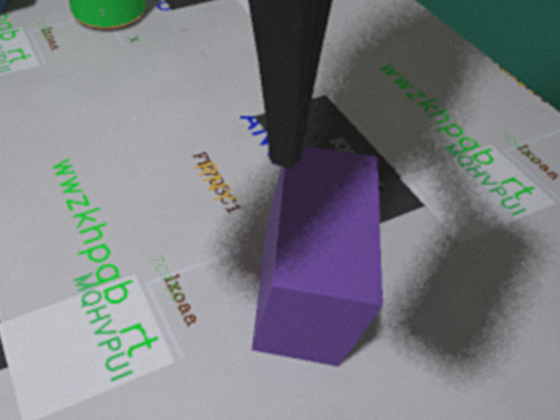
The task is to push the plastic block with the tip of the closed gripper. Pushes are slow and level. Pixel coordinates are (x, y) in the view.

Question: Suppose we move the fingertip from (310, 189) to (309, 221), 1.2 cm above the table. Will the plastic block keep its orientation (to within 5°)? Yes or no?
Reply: Yes
